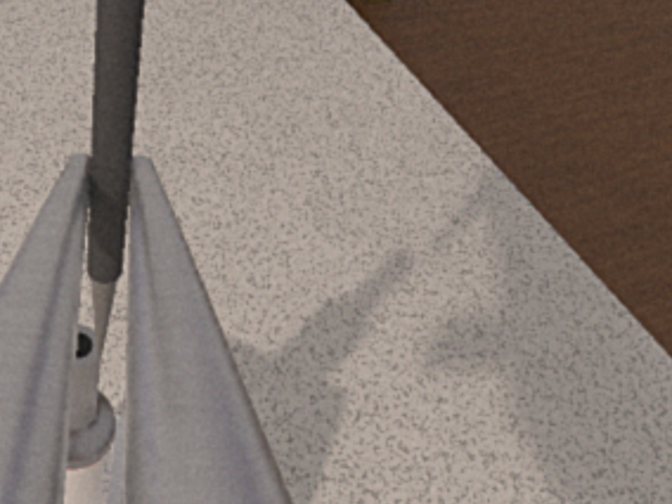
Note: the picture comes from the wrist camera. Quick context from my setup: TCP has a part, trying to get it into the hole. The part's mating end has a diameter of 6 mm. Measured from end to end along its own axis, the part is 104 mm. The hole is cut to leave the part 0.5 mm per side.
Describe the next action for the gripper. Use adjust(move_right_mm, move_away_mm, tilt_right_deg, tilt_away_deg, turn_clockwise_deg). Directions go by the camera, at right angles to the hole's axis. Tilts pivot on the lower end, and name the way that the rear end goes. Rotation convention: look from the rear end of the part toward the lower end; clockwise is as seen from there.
adjust(-5.0, 4.6, 1, -2, 0)
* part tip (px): (99, 353)
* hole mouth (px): (78, 345)
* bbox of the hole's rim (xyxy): [63, 332, 93, 358]
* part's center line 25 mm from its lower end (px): (103, 282)
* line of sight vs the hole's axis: 32 degrees
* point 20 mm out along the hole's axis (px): (81, 294)
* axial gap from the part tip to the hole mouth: 5 mm
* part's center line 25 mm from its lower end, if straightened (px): (105, 286)
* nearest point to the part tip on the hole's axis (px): (78, 334)
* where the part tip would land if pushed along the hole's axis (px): (98, 364)
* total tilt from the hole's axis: 2 degrees
